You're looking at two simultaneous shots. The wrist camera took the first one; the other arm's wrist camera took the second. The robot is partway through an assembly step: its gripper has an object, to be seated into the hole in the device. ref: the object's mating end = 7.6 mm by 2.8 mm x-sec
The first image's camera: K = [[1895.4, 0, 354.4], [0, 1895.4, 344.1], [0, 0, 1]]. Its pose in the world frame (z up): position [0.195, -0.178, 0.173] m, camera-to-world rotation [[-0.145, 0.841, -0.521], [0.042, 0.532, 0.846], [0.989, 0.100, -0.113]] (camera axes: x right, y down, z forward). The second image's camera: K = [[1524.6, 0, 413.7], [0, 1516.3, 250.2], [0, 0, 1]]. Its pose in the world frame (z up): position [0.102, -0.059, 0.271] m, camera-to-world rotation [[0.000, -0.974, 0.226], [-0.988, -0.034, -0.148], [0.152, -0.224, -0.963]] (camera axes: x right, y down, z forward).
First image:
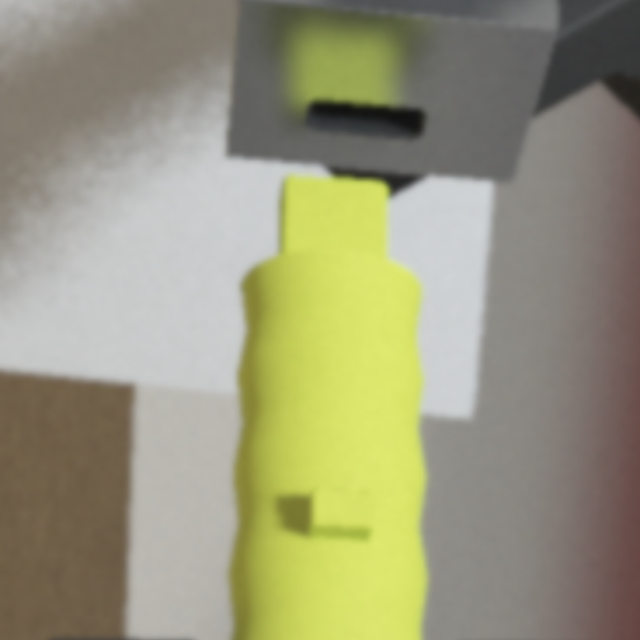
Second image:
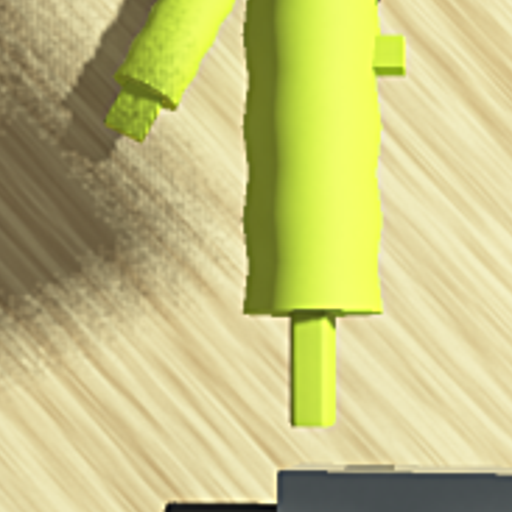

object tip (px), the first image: (333, 189)
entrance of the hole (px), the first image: (365, 119)
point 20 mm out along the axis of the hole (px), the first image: (356, 359)
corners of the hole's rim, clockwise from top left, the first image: (312, 100), (424, 111), (418, 138), (308, 128)
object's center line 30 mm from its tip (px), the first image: (327, 574)
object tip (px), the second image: (313, 425)
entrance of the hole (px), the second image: (370, 467)
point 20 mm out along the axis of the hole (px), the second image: (375, 204)
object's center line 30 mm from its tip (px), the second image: (312, 40)
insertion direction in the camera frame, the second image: [-0.02, 0.99, -0.12]
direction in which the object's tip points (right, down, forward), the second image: [0.01, 1.00, -0.09]
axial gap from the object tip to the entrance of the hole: 3.0 mm
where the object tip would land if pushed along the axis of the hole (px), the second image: (312, 465)
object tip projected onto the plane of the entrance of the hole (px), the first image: (335, 155)
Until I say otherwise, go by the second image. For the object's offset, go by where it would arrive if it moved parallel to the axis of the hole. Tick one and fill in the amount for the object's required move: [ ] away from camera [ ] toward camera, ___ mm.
Toward camera, 2.0 mm
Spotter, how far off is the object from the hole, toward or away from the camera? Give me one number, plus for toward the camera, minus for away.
-2.0 mm
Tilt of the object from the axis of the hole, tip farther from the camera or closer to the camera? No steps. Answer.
farther
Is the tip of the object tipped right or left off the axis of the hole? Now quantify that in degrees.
right, 2°
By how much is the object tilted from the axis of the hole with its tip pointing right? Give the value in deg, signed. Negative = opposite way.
2
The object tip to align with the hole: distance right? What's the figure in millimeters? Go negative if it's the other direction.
4.3
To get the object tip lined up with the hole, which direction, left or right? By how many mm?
right, 4.3 mm
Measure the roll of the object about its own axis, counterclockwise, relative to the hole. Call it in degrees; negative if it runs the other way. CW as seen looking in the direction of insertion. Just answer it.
-2
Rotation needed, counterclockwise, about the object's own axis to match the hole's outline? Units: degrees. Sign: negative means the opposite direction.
2
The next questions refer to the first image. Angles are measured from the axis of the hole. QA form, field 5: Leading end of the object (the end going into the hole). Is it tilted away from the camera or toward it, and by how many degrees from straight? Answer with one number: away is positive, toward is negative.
-2°
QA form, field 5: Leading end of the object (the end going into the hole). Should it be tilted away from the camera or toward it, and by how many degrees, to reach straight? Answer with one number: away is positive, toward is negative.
2°
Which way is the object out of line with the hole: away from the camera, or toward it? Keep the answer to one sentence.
It is out of line away from the camera.
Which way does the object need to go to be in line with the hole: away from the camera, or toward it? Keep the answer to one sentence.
It needs to go toward the camera.
